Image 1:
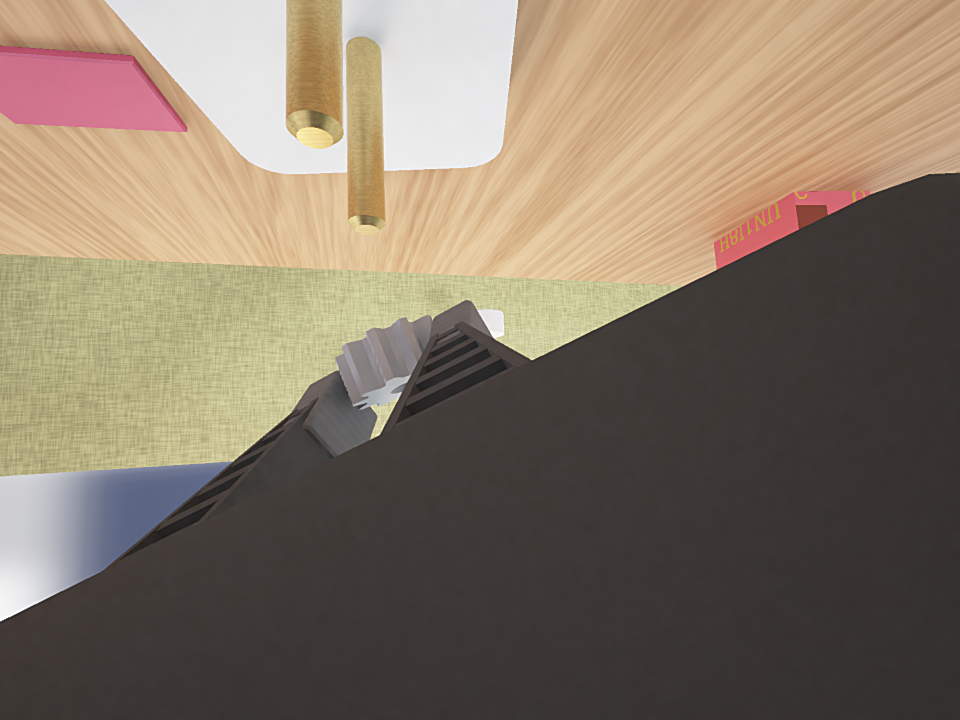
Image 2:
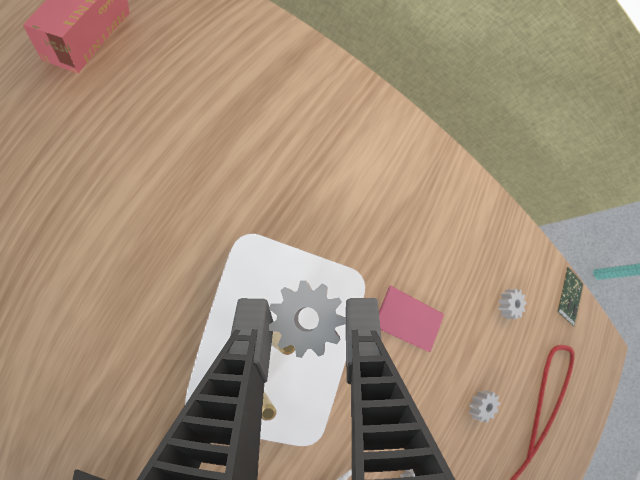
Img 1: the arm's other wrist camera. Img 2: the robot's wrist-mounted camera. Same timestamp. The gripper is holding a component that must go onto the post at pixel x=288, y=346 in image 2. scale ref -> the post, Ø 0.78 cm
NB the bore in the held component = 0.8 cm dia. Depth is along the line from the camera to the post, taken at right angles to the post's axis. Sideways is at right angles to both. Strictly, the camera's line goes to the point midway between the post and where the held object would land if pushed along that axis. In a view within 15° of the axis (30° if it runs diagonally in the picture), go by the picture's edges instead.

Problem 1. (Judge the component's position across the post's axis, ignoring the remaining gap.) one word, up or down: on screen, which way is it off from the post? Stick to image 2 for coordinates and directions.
up

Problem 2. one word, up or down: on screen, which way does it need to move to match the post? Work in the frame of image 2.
down

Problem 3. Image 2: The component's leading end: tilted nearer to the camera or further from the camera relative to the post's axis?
further
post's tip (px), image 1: (367, 229)
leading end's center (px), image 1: (388, 341)
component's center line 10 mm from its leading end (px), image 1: (404, 380)
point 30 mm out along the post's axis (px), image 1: (369, 371)
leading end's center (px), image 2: (309, 318)
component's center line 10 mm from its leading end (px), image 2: (306, 319)
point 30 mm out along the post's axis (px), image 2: (309, 359)
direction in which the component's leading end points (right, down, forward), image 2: [0.05, 0.19, 0.98]
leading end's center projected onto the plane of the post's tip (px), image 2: (294, 314)
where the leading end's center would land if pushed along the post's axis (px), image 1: (386, 253)

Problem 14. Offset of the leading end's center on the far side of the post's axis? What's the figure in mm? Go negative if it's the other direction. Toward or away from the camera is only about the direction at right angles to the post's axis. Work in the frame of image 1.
+12.9

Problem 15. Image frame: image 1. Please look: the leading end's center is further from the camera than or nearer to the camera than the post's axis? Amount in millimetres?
further, 12.9 mm
